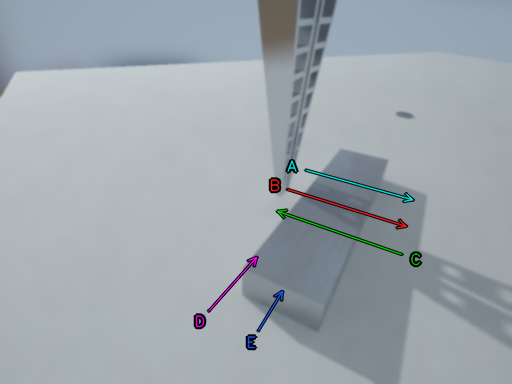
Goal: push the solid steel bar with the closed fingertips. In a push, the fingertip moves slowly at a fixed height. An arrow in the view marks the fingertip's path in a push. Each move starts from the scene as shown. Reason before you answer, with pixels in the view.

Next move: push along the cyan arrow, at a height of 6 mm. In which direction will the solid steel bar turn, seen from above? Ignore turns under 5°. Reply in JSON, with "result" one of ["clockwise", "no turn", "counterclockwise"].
Center of mass: [333, 211]
Path: [305, 170] to [412, 199]
Looking along the push, its line passes 45 mm left of the center of mass.
Pushing on the left turns it clockwise.
Answer: {"result": "clockwise"}

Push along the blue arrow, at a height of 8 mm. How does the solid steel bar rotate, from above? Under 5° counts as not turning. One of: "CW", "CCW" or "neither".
Center of mass: [333, 211]
Path: [258, 330] to [282, 291]
Looking along the push, its line passes 1 mm left of the center of mass.
That leaves almost no lever to turn it.
Answer: neither
